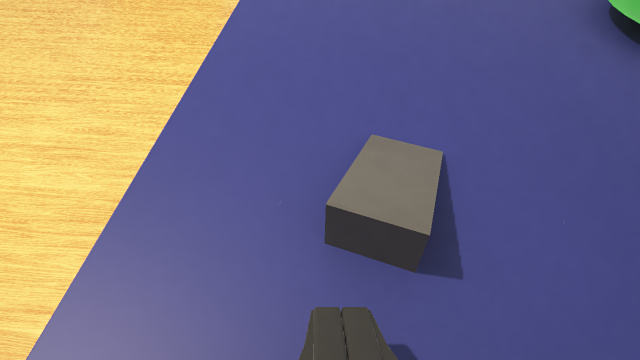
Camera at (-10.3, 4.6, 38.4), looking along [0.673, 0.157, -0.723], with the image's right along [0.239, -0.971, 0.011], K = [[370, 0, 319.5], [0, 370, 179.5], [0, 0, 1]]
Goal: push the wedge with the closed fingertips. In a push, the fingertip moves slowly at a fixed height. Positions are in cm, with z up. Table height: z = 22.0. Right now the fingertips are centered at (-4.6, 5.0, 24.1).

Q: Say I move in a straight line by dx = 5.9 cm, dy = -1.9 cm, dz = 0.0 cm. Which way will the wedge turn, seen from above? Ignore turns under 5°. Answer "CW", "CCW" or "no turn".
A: CCW
